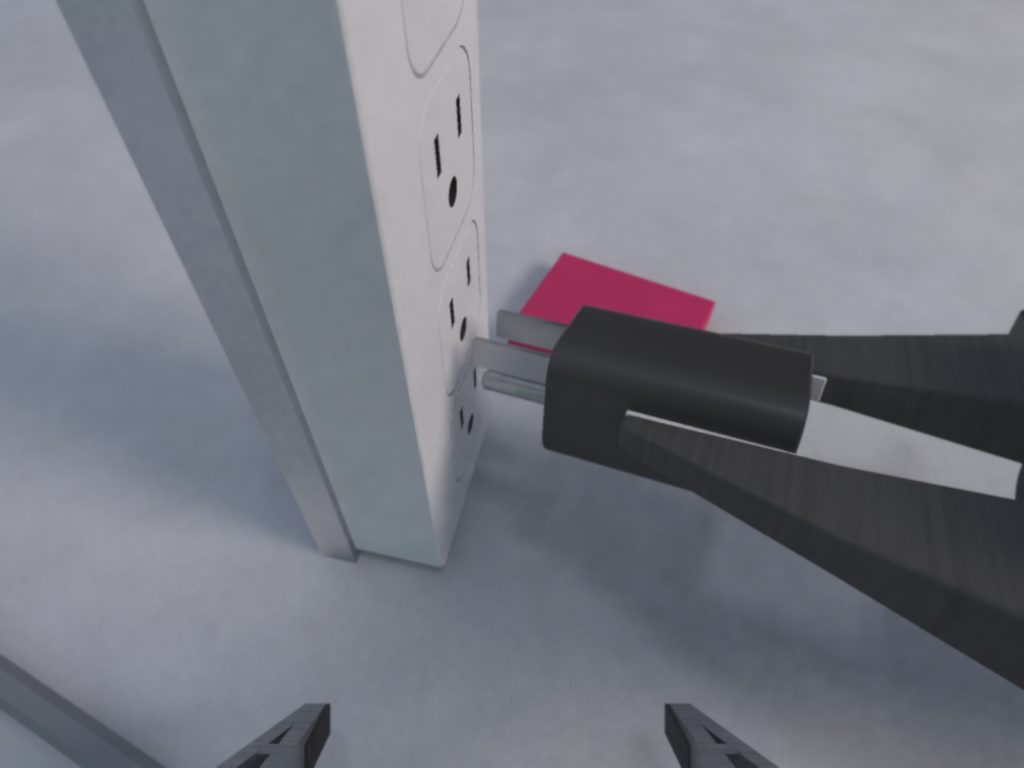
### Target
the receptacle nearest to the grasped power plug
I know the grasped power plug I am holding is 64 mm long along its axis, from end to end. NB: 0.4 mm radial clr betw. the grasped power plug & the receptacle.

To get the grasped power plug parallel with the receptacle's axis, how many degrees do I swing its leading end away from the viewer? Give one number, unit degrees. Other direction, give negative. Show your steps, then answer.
If it were straight, the grasped power plug would be seen about 79° from end-on
It's seen about 70° from end-on
Its back end leans 79 - 70 = 9° toward the viewer, so its leading end points away from the viewer
Answer: -9

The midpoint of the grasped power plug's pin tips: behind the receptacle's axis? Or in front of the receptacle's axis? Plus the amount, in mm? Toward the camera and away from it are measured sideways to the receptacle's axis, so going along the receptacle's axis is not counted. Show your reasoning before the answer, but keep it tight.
Leading end at [485, 356], receptacle at [461, 309]
Gap along the axis ≈ 5.7 mm
Pushed straight in, it lands at [460, 352]
Its miss has a component of 5.1 px away from the viewer
Scale that way ≈ 1.03 px/mm
Offset = 5.1 / 1.03 = 5.0 mm
Answer: 5.0 mm behind

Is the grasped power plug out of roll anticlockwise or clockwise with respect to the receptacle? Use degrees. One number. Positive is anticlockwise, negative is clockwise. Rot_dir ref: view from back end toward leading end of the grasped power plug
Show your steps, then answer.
Across its leading end, its midline runs from [484, 386] to [485, 323]
Matched to the receptacle, that would run from [488, 380] to [481, 329]
So it's rolled about 15° clockwise
Answer: -15

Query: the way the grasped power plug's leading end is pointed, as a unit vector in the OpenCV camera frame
[-0.92, -0.24, 0.32]

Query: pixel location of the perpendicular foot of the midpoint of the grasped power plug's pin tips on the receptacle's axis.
[487, 313]
